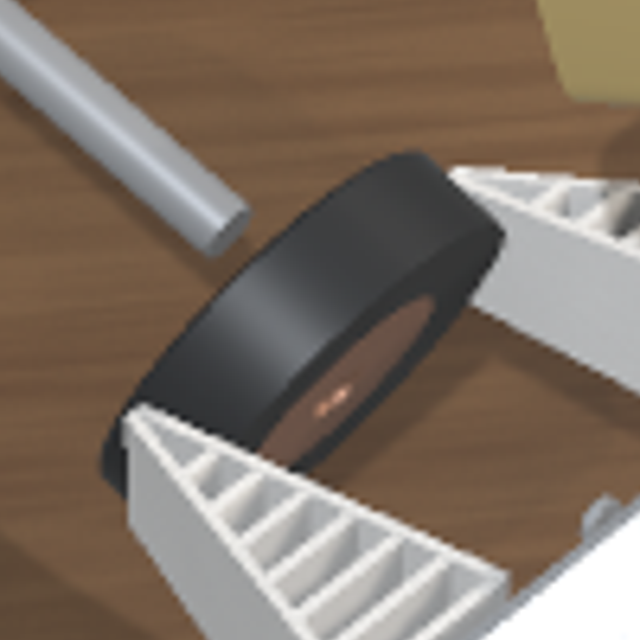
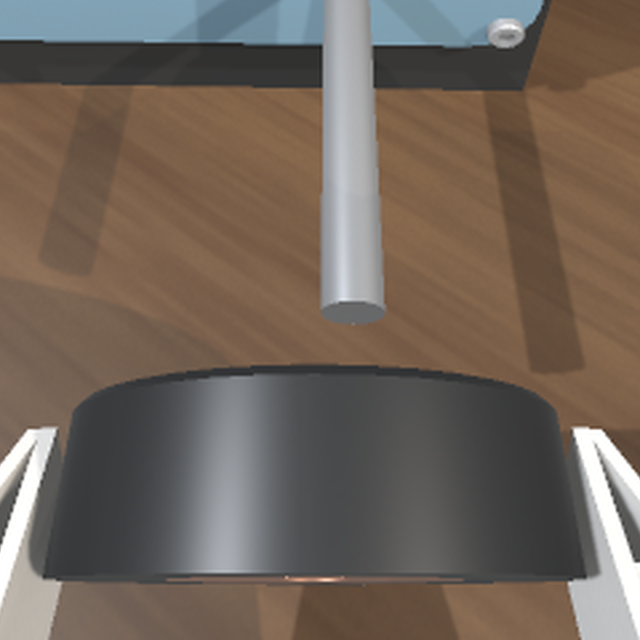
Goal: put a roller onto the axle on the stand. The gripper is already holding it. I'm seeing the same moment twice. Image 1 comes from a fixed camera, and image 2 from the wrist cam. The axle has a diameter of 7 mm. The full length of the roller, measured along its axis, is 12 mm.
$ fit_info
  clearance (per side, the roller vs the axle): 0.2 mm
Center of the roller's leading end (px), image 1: x=258, y=314
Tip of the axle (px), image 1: x=229, y=232
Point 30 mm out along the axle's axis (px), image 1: x=432, y=410
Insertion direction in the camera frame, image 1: [-0.65, -0.68, 0.34]
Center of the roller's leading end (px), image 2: x=314, y=415
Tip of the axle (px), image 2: x=353, y=313
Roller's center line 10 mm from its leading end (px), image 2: x=314, y=546
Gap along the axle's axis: 8.8 mm
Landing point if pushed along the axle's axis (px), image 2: x=315, y=319
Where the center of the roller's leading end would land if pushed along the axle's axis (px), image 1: x=199, y=262

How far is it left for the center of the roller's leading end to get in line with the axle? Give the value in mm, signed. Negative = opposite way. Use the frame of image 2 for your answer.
-4.1

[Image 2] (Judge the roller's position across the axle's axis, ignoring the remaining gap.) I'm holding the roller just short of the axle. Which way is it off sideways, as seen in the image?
Left.

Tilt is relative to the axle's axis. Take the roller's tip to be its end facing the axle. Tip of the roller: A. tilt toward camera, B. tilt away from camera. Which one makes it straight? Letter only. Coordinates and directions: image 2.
B

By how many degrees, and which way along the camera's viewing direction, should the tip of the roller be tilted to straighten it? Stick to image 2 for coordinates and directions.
5° away from the camera

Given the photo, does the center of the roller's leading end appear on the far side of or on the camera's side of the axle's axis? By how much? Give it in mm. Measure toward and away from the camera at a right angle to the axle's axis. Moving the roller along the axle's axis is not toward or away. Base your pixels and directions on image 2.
2.0 mm to the far side

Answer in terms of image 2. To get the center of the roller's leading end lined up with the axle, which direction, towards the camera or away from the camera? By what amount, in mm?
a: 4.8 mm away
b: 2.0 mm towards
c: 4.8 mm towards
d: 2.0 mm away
b

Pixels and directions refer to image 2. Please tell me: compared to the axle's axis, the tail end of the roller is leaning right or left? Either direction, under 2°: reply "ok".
ok

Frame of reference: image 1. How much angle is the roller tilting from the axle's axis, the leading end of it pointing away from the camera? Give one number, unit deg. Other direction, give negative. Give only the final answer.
-5

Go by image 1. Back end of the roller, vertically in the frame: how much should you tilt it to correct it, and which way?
2°, up

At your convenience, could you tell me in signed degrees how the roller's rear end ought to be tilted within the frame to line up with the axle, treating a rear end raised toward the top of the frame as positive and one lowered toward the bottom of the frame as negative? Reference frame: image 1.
+2°
